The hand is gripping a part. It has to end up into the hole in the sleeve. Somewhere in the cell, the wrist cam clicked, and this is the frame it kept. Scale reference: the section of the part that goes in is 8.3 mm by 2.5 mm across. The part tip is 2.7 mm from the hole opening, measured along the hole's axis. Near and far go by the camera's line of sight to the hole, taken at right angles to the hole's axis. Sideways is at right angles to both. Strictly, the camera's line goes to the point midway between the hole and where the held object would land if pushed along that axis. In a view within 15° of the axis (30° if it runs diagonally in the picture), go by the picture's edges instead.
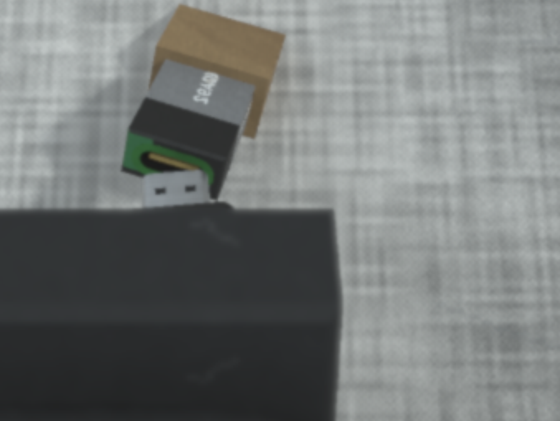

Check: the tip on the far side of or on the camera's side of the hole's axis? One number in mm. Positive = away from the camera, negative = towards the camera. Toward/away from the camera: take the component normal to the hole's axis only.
-0.9
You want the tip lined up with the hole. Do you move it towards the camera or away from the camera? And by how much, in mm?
0.9 mm away
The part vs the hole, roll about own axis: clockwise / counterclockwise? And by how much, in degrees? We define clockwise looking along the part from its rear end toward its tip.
11 degrees counterclockwise
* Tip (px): (174, 177)
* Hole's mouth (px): (172, 166)
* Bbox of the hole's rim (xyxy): [139, 151, 204, 182]
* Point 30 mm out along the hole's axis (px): (88, 350)
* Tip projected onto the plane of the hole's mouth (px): (180, 164)
